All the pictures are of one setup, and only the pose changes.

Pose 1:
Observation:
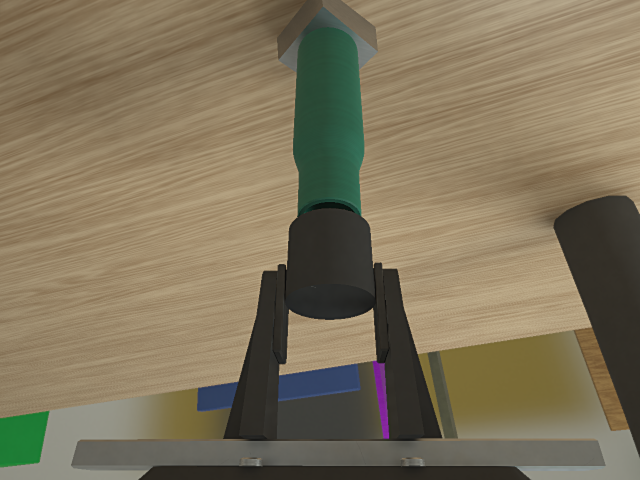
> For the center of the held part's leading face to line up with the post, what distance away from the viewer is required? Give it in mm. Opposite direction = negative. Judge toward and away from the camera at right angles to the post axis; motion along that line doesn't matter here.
0.0

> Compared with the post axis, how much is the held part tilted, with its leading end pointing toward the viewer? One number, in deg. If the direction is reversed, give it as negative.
0.0

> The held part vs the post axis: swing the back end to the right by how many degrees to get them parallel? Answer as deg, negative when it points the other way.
0.0

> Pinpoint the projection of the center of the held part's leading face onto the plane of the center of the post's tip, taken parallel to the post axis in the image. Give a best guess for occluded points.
(329,217)

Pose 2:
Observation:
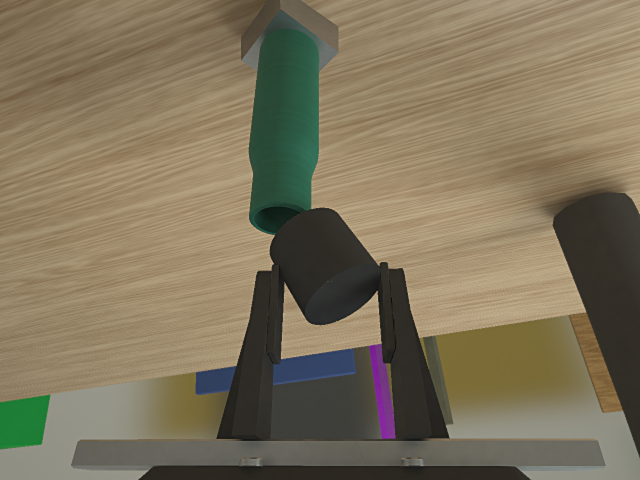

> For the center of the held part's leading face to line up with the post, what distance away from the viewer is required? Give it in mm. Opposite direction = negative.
3.7

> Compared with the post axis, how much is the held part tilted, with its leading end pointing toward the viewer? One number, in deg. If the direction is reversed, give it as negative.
-13.0

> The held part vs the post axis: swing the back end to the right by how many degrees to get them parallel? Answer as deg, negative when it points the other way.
-27.2

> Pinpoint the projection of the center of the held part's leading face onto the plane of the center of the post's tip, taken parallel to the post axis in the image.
(306,215)

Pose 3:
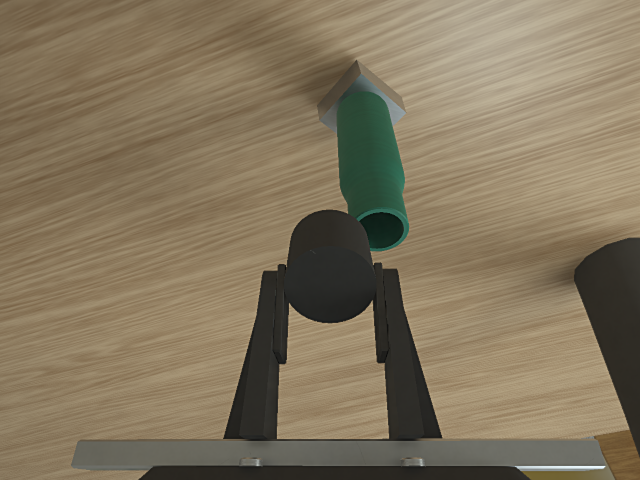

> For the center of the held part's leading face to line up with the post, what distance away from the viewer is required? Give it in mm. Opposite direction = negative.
3.3

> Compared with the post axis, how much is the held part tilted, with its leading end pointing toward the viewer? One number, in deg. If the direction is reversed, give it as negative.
-15.4

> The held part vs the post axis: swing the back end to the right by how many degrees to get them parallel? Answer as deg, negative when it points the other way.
-1.6

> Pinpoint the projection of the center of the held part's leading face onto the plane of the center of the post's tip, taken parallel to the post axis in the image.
(328,227)

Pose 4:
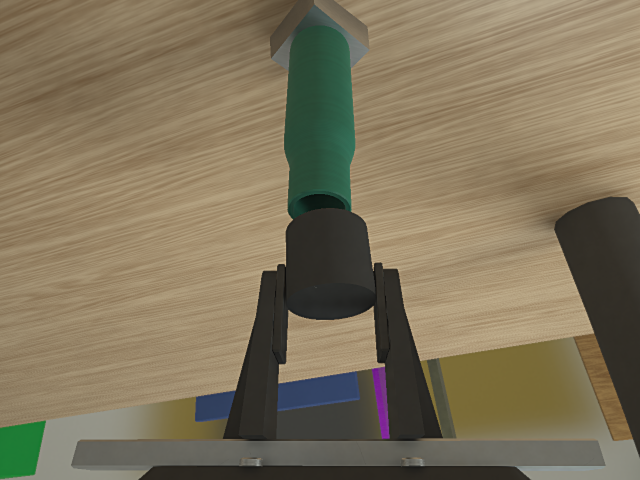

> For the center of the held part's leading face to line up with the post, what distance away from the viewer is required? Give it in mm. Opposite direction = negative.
-1.7

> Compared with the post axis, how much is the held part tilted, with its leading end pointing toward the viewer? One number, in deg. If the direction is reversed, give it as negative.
0.8

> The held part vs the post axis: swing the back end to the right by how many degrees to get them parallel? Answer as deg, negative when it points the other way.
-3.1

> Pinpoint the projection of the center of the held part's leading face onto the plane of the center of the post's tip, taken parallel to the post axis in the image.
(326,214)

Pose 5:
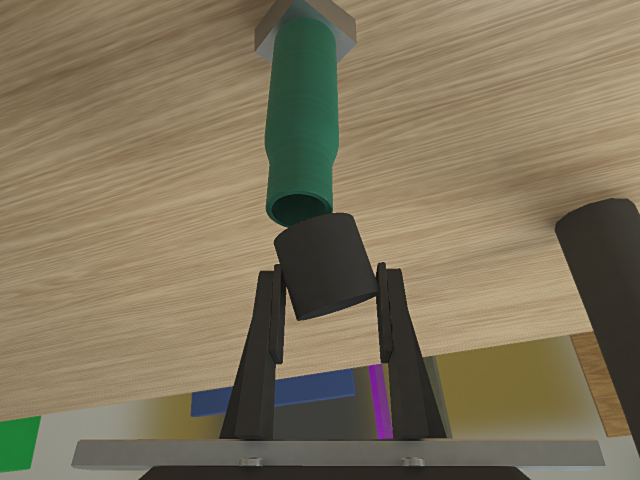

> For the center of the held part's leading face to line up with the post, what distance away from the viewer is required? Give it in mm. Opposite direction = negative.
-2.4

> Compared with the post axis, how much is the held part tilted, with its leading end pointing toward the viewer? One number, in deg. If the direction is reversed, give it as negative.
15.9

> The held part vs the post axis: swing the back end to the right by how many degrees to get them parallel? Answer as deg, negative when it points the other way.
-18.6

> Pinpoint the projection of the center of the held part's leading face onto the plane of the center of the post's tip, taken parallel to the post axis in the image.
(313,216)

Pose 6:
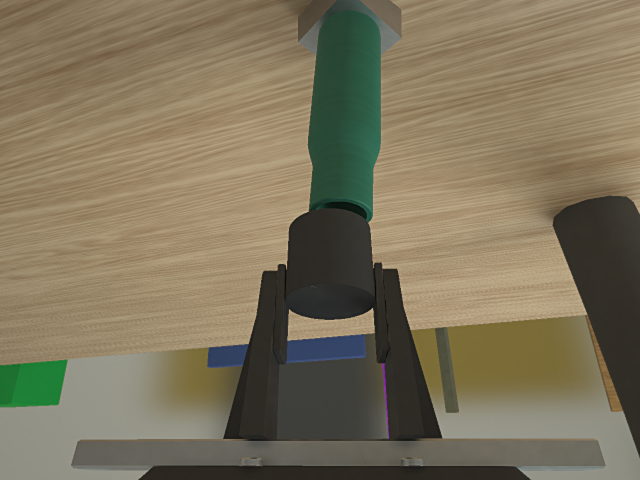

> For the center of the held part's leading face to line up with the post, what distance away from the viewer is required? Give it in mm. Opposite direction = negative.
0.0

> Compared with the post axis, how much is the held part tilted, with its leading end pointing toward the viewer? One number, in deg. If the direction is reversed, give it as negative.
-4.7

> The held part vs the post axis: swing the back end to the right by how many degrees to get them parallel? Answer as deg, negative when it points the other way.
-3.6

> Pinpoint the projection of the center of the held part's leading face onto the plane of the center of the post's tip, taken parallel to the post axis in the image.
(330,215)

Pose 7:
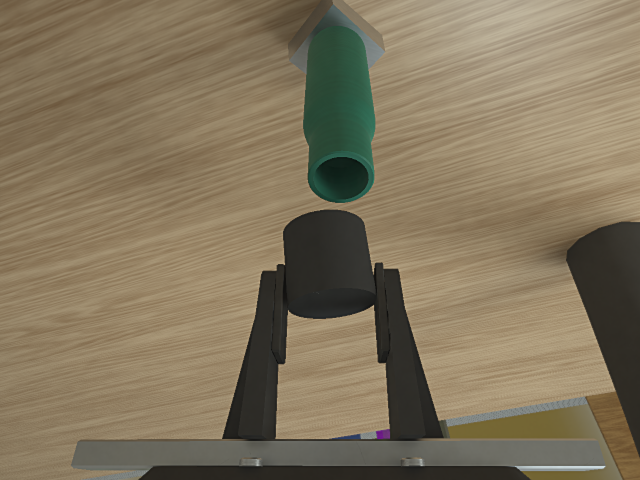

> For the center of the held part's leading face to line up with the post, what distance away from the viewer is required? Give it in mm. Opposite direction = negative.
-11.6

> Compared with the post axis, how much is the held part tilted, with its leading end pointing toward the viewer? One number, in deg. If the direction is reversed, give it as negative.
14.4

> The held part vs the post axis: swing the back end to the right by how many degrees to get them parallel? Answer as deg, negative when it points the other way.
-5.8

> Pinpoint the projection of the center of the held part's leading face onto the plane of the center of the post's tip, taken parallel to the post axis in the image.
(324,207)

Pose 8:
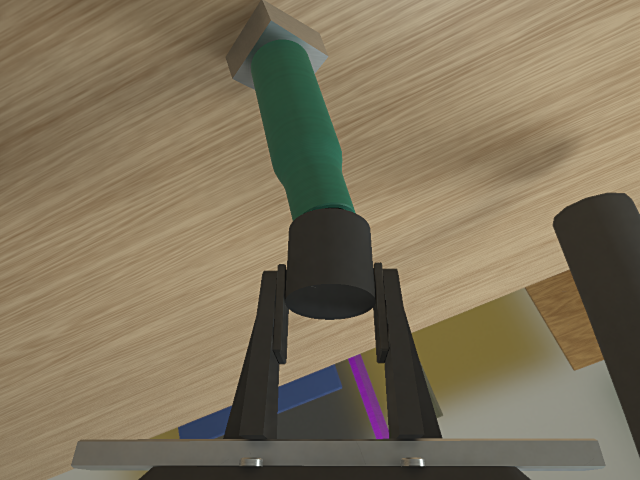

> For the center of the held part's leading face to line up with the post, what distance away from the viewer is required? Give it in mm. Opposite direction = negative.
2.7

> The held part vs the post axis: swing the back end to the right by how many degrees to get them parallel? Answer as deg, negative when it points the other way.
13.1

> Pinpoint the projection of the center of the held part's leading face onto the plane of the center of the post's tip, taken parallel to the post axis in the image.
(325,218)
